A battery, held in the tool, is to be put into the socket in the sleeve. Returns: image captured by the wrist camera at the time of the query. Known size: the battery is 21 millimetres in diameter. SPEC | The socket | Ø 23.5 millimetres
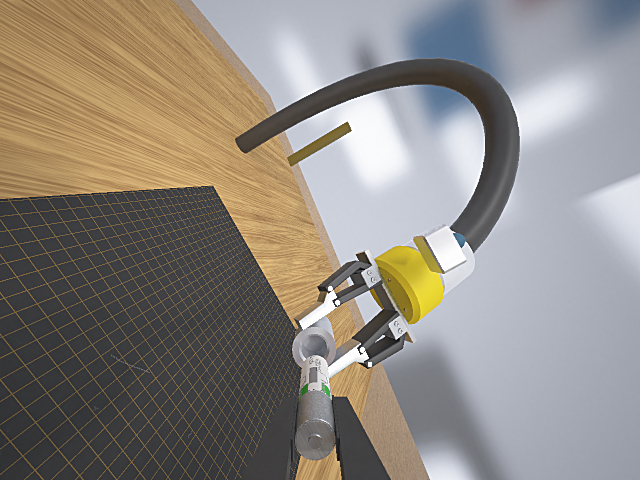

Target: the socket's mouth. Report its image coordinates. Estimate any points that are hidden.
(314, 349)

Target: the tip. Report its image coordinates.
(315, 368)

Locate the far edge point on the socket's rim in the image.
(314, 362)

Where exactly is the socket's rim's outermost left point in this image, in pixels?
(301, 349)

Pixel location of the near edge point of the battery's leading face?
(315, 355)

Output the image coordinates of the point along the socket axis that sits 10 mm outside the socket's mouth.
(314, 354)

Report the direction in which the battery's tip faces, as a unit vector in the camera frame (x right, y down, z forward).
[-0.02, 0.02, 1.00]

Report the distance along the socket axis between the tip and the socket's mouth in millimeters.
24.2 mm

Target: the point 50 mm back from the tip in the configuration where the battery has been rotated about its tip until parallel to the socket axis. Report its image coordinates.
(315, 410)

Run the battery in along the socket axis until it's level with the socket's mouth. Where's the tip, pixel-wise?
(314, 355)

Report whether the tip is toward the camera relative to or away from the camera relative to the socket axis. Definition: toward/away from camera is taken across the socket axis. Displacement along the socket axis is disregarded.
Away
